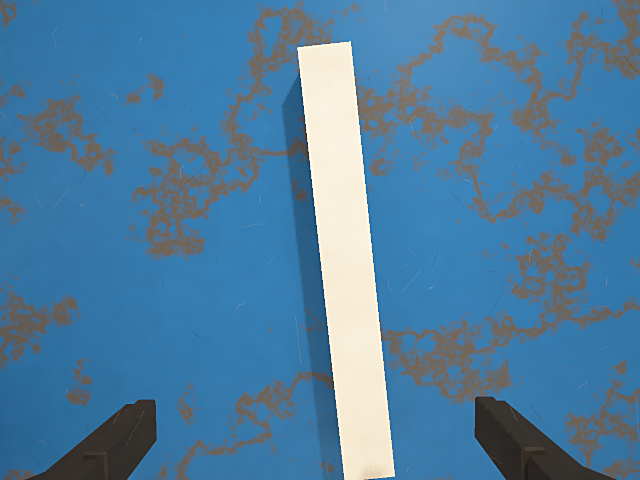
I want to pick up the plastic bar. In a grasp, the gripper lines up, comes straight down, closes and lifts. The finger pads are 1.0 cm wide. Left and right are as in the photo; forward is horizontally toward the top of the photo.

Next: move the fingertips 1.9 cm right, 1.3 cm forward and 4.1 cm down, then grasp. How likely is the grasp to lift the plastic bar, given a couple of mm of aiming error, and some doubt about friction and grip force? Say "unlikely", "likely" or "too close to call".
unlikely

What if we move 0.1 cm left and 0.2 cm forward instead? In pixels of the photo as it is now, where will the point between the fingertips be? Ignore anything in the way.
(312, 410)

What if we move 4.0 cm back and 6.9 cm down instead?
(317, 417)

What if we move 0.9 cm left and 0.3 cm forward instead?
(285, 407)

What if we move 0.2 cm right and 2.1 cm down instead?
(322, 385)

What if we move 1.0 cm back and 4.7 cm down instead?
(316, 379)

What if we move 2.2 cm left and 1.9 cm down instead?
(252, 387)
